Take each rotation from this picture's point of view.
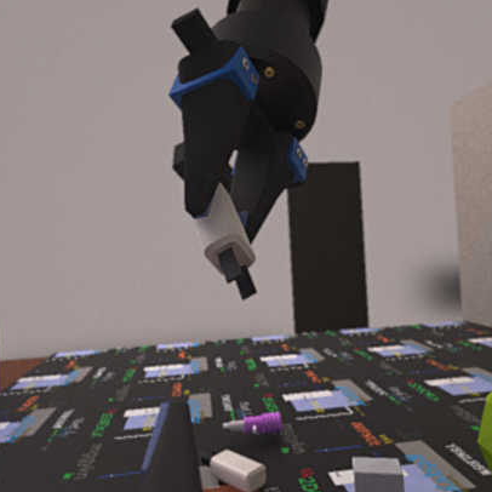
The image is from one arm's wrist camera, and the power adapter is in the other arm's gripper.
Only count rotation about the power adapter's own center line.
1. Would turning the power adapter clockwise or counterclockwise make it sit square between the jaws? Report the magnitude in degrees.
4.3° counterclockwise

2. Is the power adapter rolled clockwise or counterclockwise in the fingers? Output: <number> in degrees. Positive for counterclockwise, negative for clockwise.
-4.3
